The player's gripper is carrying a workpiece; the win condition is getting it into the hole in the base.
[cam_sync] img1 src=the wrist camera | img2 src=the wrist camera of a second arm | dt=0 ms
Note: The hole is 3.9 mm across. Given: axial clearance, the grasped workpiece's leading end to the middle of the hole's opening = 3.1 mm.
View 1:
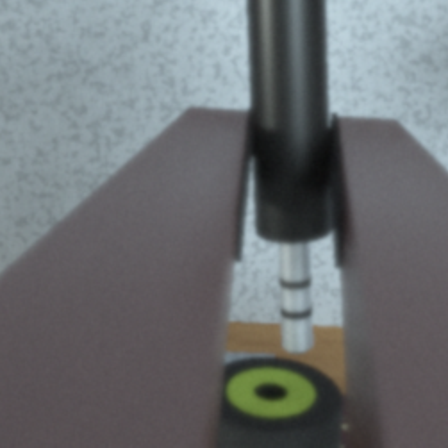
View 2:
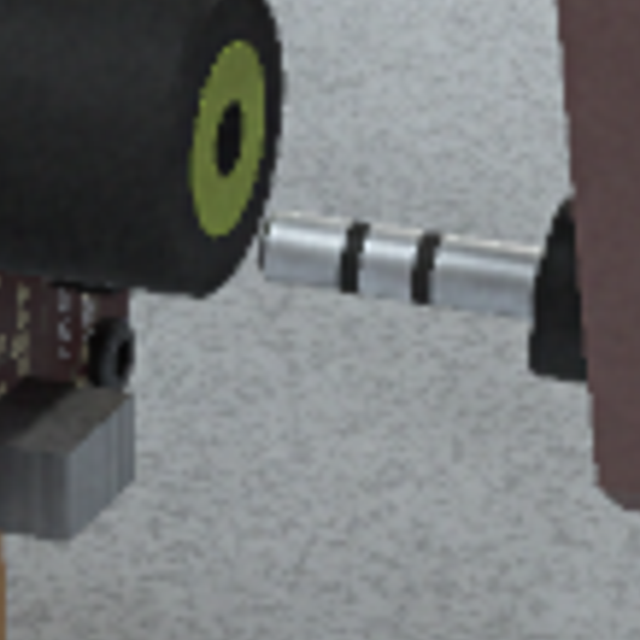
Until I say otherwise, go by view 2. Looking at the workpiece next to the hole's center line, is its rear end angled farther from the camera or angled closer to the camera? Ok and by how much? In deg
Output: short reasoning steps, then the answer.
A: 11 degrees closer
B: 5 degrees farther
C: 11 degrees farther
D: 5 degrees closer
If it were straight, the workpiece would be seen about 71° from end-on
It's seen about 76° from end-on
Its rear end leans 76 - 71 = 5° farther from the camera, so its tip points closer to the camera
Answer: B
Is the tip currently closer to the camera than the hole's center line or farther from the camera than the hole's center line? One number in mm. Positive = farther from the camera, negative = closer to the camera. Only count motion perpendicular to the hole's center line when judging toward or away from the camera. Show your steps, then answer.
View 2: tip at [264, 244], hole at [228, 139]
View 1: tip at [297, 348], hole at [271, 392]
Let g be the gap along the axis, d the offset away from view 2's camera, and s the offset downward in view 2
s ≈ 4.8 mm
In view 2 it looks 2.4 mm out along the axis: 0.94 g + 0.35 d - 0.01 s = 2.4
In view 1 it looks 2.7 mm across the axis (right is positive): -0.95 d + 0.32 s = 2.7
Solving: g = 3.1 mm, d = -1.2 mm
Answer: -1.2
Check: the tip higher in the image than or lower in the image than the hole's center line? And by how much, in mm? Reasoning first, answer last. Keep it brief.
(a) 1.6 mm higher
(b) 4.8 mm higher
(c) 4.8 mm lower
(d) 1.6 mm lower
Tip at [264, 244], hole at [228, 139]
Gap along the axis ≈ 3.1 mm
Pushed straight in, it lands at [206, 236]
Its miss has a component of 98.8 px down in the image
Scale that way ≈ 20.41 px/mm
Offset = 98.8 / 20.41 = 4.8 mm
Answer: c
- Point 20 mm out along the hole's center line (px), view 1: [281, 221]
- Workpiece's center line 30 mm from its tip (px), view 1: [289, 89]
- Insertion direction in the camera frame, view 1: [-0.06, 0.98, 0.20]
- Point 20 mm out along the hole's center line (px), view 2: [629, 186]
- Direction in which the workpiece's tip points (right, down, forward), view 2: [-0.91, -0.19, 0.36]
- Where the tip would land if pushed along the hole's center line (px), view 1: [296, 373]
